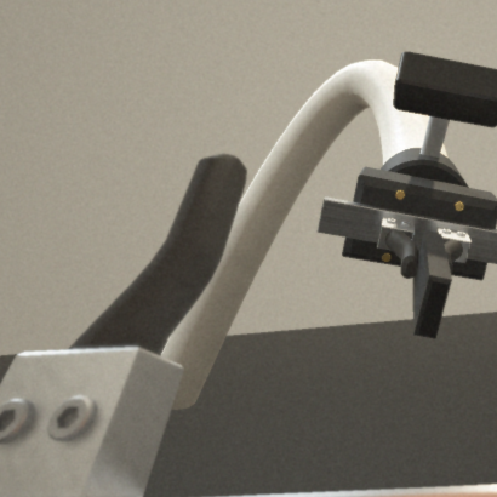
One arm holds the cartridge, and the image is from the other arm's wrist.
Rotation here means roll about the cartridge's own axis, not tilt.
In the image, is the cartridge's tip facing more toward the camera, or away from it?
Toward
